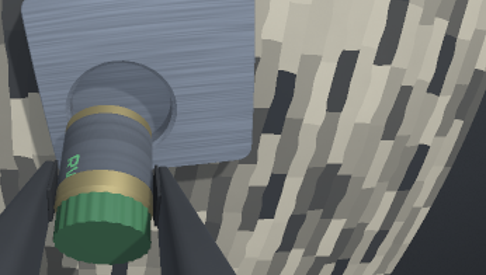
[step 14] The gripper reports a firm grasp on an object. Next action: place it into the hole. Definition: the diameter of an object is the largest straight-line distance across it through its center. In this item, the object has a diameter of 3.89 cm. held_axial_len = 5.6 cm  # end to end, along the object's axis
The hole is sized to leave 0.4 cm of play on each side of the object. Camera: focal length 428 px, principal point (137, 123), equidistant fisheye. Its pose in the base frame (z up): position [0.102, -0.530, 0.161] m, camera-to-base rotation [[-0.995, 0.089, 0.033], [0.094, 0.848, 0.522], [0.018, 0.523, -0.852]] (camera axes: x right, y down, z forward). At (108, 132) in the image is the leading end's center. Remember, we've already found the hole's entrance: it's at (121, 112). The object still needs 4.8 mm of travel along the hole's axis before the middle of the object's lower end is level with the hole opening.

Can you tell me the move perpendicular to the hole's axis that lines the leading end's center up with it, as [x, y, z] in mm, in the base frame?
[-6.4, -7.1, 0.0]
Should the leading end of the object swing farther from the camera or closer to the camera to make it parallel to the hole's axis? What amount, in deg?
farther, 16°
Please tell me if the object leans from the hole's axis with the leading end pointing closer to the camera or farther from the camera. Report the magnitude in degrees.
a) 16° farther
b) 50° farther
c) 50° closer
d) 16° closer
d
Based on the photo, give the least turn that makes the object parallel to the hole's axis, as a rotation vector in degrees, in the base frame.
[15, -3, 0]
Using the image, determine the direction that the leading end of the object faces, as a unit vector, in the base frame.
[-0.05, -0.26, -0.96]
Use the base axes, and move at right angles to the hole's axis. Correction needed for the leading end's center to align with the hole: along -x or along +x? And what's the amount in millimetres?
-x, 6.4 mm
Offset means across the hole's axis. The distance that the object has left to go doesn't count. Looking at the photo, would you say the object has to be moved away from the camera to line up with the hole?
No
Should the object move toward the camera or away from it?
toward
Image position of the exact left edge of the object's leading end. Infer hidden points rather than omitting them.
(70, 130)
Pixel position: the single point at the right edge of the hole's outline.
(172, 115)
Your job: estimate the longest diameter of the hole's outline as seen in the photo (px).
103 px
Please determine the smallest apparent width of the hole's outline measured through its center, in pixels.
89 px
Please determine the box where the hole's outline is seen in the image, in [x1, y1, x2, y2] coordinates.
[69, 65, 172, 154]
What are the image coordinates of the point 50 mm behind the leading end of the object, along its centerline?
(102, 230)
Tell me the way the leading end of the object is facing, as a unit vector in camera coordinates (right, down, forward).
[0.00, -0.73, 0.68]
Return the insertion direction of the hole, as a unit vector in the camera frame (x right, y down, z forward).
[-0.02, -0.52, 0.85]
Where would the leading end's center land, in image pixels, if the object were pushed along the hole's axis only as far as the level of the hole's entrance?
(109, 126)
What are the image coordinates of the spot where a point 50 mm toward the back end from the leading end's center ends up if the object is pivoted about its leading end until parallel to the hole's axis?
(103, 207)
